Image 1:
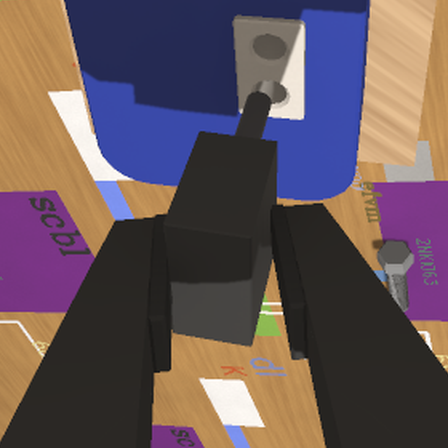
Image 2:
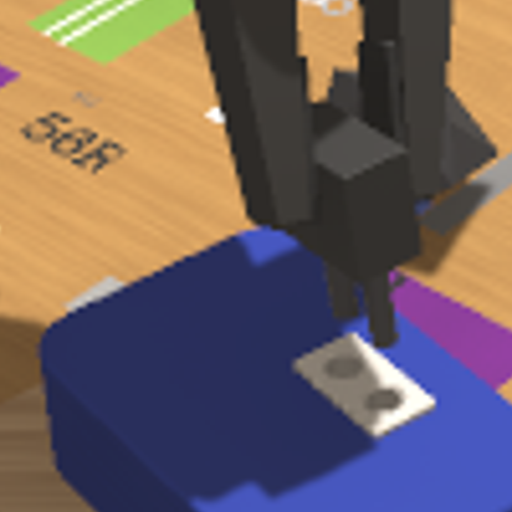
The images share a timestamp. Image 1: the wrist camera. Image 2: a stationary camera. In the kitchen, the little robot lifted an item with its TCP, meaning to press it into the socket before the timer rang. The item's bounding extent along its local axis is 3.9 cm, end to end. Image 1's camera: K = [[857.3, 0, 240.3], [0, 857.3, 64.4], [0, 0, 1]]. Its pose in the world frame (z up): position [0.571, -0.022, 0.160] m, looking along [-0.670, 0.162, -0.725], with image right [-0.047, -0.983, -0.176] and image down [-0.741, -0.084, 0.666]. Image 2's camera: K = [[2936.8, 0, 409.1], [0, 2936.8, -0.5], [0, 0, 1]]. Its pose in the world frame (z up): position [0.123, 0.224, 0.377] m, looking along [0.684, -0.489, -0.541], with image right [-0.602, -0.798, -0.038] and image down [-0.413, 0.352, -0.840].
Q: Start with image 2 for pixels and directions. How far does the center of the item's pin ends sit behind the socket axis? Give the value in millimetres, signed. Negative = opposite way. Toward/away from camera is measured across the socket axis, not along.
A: -1.4

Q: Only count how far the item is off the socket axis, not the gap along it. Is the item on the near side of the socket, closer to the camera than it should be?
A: Yes

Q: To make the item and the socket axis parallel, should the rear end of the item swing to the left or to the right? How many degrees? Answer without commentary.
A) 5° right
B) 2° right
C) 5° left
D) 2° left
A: A

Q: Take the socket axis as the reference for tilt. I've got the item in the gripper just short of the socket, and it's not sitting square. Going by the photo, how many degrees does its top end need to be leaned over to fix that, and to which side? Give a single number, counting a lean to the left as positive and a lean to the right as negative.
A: -5°

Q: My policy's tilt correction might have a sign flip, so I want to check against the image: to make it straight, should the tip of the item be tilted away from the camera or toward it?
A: The tip should be tilted away from the camera.

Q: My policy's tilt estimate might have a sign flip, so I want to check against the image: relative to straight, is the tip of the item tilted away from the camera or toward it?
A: The tip is tilted toward the camera.
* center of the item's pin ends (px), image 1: (258, 127)
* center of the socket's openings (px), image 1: (269, 72)
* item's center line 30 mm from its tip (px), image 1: (222, 245)
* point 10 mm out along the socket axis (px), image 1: (261, 108)
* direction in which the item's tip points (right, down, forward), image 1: [0.21, -0.57, 0.80]
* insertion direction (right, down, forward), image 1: [0.18, -0.67, 0.72]
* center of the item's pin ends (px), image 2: (365, 327)
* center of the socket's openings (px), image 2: (363, 380)
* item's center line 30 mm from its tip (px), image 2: (340, 182)
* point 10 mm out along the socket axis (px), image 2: (361, 337)
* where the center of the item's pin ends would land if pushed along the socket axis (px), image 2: (369, 385)
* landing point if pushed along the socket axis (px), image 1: (269, 78)
